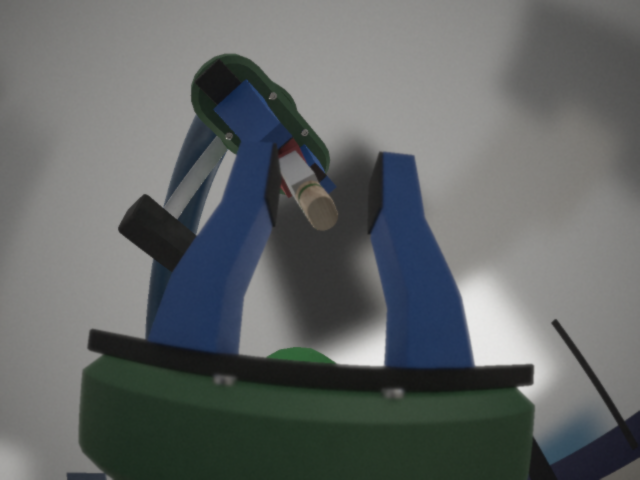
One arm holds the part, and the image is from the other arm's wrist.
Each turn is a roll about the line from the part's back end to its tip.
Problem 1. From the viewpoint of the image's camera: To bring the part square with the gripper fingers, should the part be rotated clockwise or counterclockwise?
Counterclockwise

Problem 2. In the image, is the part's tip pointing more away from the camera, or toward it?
Toward

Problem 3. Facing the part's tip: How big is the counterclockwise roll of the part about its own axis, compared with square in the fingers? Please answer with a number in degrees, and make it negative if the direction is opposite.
-15.4

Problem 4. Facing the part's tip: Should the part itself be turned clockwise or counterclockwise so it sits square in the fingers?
Counterclockwise

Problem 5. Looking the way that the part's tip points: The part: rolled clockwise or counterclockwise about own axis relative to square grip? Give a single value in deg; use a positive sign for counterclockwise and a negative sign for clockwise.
15.4
